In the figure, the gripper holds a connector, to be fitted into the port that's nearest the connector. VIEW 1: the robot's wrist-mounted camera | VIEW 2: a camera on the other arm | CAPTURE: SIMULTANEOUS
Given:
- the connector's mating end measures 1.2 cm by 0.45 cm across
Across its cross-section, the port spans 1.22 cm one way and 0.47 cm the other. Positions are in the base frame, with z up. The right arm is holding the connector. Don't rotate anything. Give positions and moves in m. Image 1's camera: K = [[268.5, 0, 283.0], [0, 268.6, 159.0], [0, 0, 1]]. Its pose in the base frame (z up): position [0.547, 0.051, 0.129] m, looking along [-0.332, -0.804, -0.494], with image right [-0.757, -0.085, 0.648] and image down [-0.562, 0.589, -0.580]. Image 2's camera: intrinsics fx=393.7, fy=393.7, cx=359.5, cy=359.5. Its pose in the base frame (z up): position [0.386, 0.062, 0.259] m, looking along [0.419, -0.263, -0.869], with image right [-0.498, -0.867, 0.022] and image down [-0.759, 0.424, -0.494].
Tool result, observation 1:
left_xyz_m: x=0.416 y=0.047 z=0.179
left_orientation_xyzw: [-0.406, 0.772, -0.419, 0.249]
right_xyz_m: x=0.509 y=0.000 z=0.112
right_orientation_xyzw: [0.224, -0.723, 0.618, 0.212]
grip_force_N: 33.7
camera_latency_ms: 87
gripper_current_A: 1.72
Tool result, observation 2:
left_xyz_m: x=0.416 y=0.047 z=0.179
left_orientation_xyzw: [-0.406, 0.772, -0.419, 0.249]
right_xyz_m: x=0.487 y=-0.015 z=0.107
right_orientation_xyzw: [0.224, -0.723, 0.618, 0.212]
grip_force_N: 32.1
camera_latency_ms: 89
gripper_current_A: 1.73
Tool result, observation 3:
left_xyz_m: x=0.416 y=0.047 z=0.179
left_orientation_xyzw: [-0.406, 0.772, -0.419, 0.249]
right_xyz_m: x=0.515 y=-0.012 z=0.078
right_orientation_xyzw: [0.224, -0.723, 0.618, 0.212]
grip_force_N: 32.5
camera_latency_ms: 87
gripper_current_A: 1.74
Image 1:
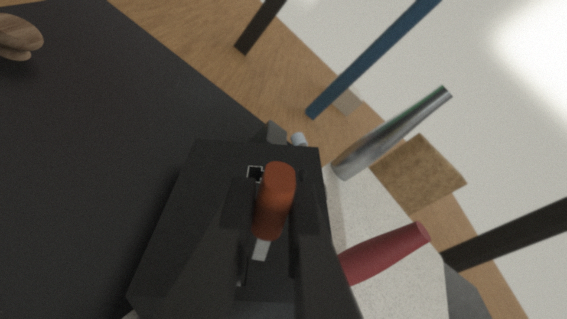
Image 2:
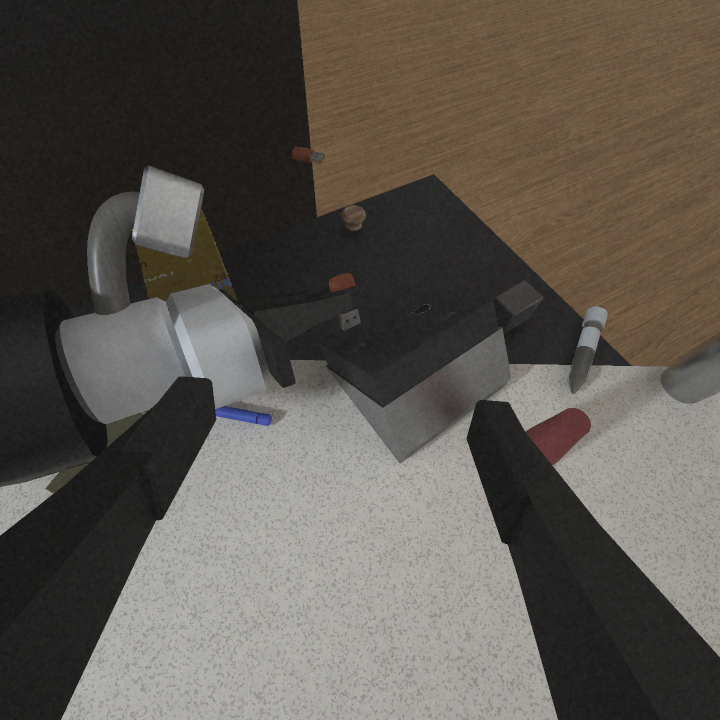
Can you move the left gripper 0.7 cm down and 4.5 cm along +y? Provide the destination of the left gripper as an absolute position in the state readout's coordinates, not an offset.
x=0.416 y=0.092 z=0.172
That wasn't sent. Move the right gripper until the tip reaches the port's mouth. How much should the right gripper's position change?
x=-0.006 y=-0.001 z=-0.019
